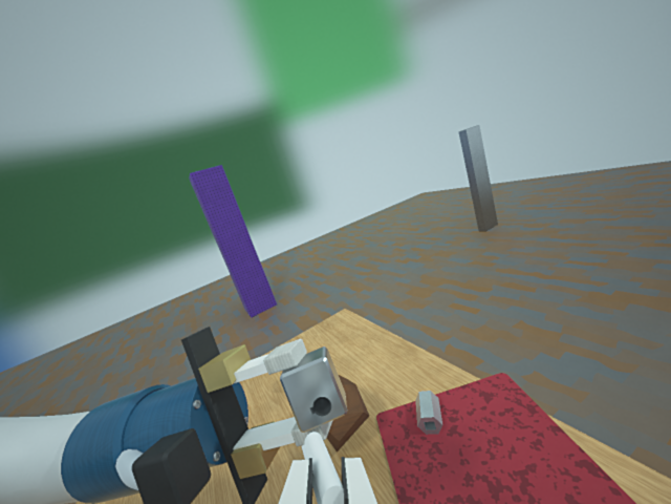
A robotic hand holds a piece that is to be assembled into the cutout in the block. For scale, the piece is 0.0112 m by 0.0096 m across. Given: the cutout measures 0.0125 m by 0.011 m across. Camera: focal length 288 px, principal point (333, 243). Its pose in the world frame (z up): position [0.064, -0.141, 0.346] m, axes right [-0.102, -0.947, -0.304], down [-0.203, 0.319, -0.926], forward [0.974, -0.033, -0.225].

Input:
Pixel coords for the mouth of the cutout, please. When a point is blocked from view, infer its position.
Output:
(322, 406)
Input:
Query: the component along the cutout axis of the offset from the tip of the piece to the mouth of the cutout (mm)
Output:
11.5 mm
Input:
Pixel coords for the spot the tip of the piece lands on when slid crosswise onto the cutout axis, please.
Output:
(321, 417)
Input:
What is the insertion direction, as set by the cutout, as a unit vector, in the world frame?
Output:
[0.96, 0.00, -0.27]
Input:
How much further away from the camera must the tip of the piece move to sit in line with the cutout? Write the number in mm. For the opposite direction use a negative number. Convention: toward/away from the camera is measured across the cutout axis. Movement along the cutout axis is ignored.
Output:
-13.1
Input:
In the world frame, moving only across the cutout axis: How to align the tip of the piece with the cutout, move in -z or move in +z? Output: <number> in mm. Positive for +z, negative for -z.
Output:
10.3
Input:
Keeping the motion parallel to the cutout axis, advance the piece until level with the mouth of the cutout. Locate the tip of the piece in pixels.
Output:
(314, 429)
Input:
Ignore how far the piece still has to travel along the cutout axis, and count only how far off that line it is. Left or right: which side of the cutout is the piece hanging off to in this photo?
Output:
left
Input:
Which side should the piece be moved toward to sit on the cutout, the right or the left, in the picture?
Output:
right
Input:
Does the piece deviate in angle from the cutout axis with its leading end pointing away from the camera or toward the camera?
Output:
Away
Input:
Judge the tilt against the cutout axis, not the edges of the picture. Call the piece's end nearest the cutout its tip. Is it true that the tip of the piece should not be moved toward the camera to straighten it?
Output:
No
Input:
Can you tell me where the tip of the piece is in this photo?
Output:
(313, 441)
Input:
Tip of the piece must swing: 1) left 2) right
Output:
2
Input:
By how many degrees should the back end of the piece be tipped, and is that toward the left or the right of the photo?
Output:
13.4°, toward the left.
